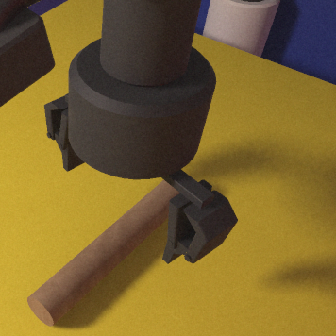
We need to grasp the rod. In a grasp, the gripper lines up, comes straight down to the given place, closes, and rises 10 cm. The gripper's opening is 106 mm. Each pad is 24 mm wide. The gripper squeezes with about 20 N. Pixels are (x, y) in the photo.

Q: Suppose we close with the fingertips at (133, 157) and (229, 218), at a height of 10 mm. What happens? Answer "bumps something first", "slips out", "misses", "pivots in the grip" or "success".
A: success
